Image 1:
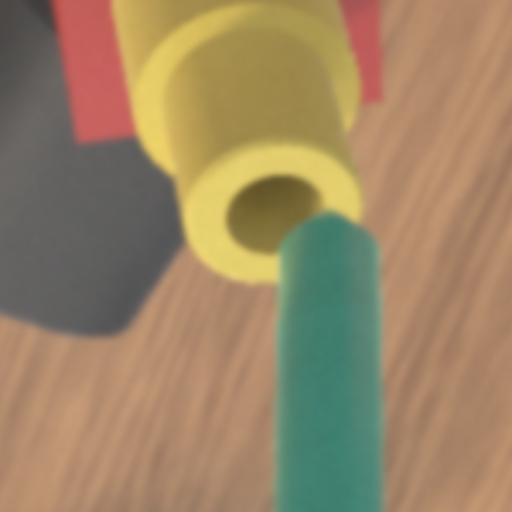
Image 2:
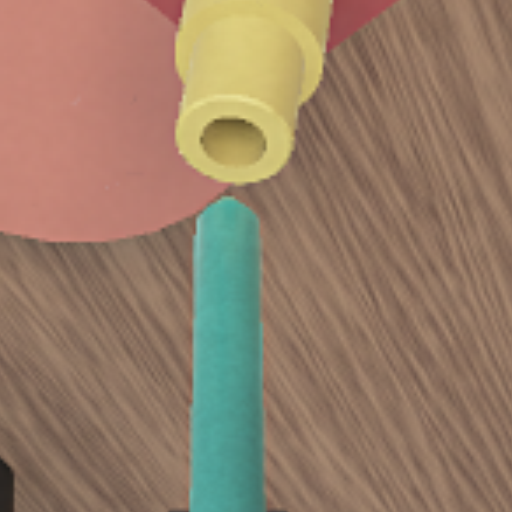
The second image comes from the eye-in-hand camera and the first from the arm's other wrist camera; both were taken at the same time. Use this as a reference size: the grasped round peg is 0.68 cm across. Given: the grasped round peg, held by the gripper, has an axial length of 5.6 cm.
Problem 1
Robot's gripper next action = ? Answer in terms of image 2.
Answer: Tilt the grasped round peg's tail end 6° left and 7° away from the camera, pivoting on its leading end. Move the grasped round peg 1 mm left and 4 mm toward the camera. Then push it straight in.
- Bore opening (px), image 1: (275, 215)
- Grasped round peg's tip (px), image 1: (329, 219)
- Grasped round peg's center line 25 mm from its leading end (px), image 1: (329, 473)
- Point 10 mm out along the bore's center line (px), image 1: (298, 307)
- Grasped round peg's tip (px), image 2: (227, 203)
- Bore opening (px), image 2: (233, 142)
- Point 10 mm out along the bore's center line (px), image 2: (221, 208)
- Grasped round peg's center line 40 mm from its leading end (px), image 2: (227, 476)
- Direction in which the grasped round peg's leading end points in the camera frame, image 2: [0.00, -0.71, 0.70]
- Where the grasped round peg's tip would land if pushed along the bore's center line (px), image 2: (233, 171)
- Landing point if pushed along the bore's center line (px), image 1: (317, 175)
